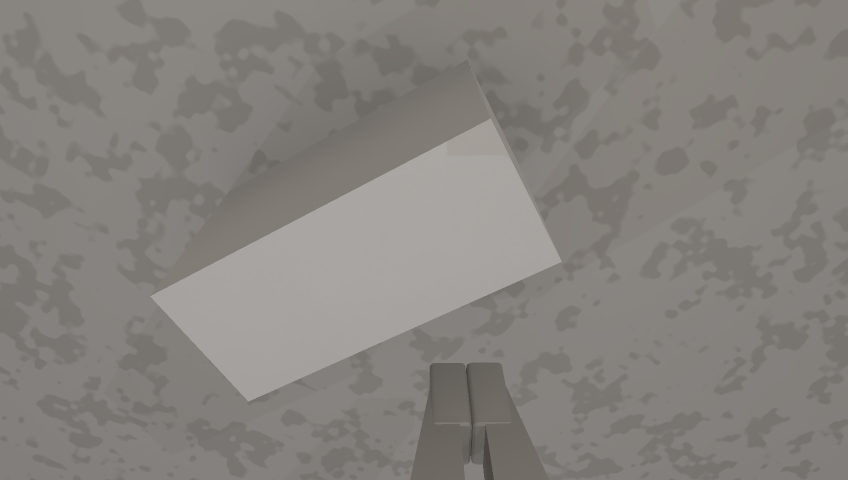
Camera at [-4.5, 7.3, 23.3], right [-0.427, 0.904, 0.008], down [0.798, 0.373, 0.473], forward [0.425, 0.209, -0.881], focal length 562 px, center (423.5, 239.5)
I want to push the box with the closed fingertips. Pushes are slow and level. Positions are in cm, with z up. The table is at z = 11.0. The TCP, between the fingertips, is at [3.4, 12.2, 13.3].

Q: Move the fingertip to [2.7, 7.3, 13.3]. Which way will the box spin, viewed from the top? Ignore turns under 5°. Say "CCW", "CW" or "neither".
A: CW

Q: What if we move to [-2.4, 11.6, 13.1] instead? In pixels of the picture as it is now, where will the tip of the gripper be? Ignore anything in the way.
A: [575, 159]
